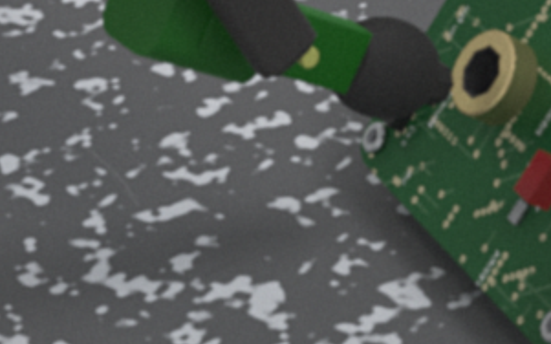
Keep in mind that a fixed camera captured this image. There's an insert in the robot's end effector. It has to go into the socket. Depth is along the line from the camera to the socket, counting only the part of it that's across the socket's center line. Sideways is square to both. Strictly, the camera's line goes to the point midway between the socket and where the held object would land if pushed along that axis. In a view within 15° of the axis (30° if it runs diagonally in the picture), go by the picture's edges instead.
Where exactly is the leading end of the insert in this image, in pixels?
[437, 84]
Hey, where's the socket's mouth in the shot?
[481, 72]
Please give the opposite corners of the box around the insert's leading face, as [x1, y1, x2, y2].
[421, 62, 454, 106]
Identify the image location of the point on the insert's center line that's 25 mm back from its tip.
[338, 54]
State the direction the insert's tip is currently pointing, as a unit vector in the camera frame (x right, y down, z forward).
[0.66, 0.11, 0.75]
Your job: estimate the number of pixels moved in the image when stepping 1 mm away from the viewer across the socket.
3.6
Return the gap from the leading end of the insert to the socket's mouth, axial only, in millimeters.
7.0
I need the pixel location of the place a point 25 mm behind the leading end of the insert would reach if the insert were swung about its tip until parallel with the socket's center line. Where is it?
[330, 35]
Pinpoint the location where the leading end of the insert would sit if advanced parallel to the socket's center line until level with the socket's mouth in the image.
[466, 97]
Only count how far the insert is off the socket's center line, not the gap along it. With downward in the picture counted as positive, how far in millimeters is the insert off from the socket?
+5.1 mm
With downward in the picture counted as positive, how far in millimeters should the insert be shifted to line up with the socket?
-5.1 mm
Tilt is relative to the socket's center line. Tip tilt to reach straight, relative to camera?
9° toward the camera.
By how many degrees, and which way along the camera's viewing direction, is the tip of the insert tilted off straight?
9° away from the camera
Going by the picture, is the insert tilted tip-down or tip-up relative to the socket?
tip-up
